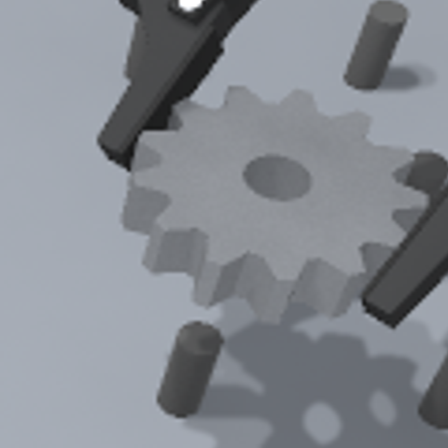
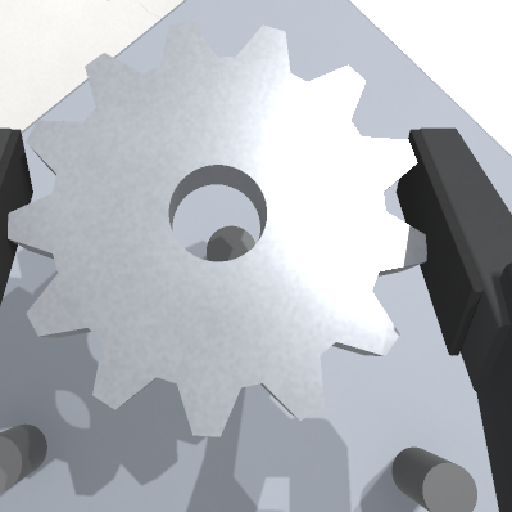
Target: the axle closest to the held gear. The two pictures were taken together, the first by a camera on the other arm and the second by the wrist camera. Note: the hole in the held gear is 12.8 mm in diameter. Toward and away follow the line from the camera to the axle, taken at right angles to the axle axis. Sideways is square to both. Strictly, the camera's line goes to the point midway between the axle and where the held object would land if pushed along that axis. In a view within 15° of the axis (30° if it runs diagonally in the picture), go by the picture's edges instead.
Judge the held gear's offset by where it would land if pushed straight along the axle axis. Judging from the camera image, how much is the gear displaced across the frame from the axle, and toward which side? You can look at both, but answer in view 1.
4 mm toward the right
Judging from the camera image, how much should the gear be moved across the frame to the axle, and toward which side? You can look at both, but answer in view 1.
4 mm toward the left
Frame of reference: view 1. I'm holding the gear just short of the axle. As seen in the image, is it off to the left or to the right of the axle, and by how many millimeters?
To the right, 4 mm
